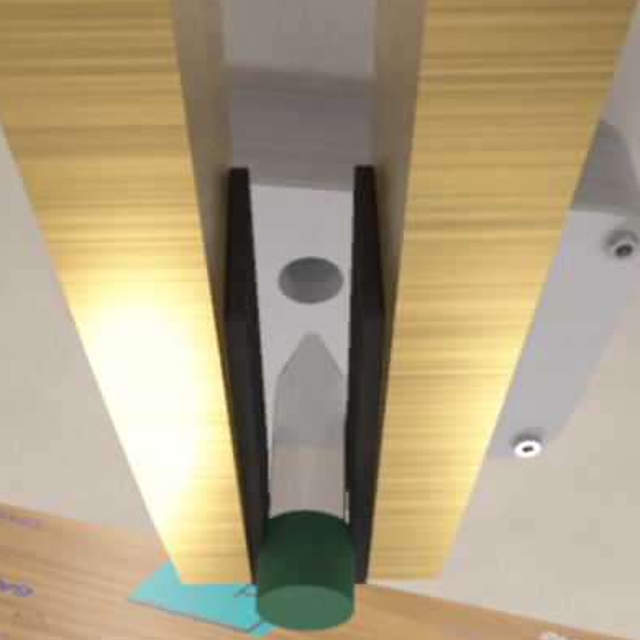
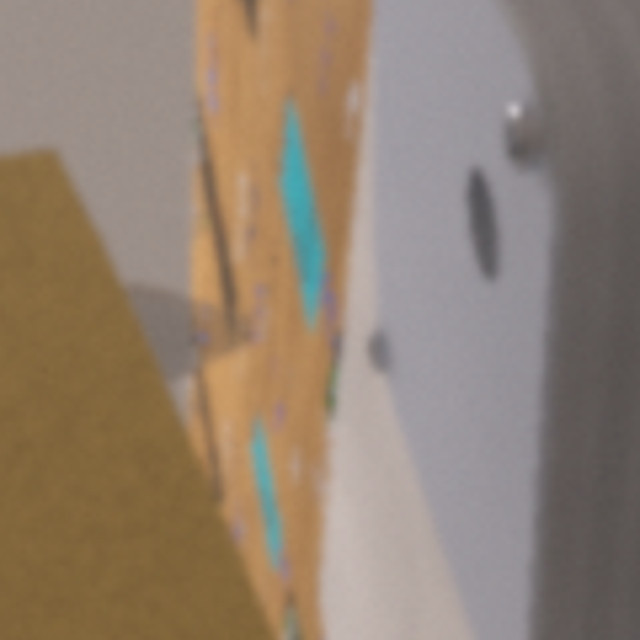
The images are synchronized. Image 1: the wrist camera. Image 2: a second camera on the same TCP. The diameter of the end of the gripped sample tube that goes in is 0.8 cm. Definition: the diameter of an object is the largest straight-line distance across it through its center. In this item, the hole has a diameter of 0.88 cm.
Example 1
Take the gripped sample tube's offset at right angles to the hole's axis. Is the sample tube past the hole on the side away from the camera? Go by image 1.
No

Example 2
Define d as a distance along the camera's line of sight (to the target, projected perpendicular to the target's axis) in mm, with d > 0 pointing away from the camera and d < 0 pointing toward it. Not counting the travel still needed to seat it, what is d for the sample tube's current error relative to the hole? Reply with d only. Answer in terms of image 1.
-10.1

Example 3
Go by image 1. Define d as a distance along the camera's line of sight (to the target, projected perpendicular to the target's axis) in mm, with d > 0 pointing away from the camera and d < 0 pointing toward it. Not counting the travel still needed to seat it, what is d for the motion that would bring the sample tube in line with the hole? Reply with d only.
10.1

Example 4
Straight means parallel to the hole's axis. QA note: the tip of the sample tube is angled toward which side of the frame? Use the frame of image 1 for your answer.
Right

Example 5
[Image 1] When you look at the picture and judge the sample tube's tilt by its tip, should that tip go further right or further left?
The tip should go further left.

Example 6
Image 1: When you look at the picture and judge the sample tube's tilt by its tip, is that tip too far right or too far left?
The tip is too far right.
